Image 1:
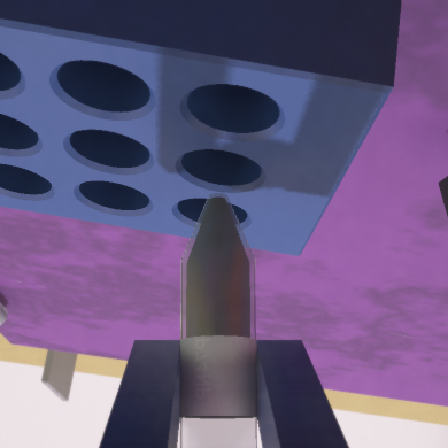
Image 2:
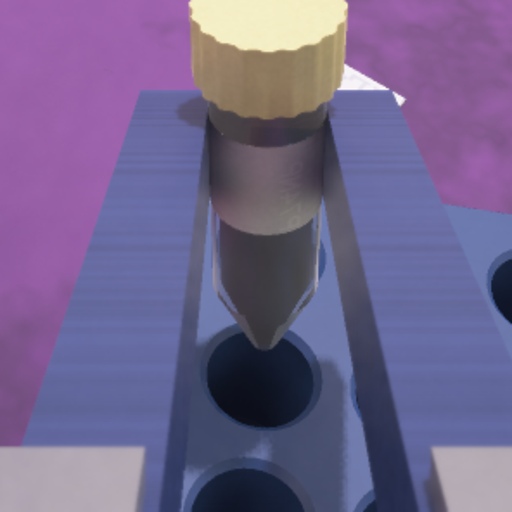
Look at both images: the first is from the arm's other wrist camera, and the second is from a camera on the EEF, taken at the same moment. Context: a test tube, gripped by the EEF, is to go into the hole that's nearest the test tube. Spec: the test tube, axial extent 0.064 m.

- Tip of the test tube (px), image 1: (218, 195)
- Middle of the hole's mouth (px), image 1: (220, 172)
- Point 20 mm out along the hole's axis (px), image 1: (206, 260)
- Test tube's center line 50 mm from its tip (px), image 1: (218, 430)
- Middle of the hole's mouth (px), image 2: (261, 373)
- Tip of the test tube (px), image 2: (264, 340)
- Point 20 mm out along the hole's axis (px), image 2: (282, 300)
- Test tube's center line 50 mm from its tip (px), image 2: (267, 92)
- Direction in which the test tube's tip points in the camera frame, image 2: [0.00, 0.80, 0.59]
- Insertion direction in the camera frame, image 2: [-0.15, 0.72, 0.67]
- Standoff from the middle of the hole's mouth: 3.8 mm
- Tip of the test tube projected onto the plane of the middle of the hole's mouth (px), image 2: (260, 353)
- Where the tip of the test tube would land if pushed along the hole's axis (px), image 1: (220, 180)
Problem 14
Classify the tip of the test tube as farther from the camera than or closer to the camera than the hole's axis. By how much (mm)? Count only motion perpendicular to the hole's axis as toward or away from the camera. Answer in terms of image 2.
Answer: Farther, 3.5 mm
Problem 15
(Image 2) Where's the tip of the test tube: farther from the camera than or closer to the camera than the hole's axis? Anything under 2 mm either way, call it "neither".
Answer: Farther
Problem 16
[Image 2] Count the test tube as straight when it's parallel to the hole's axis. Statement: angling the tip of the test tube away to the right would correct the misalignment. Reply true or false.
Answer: false
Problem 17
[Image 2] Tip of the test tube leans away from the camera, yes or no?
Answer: No
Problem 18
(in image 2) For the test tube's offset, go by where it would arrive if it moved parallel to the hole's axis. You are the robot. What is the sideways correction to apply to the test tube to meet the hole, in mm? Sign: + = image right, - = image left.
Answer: +1.0 mm
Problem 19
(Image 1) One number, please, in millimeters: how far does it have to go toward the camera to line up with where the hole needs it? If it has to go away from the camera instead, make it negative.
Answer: +3.7 mm
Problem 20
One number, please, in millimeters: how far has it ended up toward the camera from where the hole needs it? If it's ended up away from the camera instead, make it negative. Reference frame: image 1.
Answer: -3.7 mm
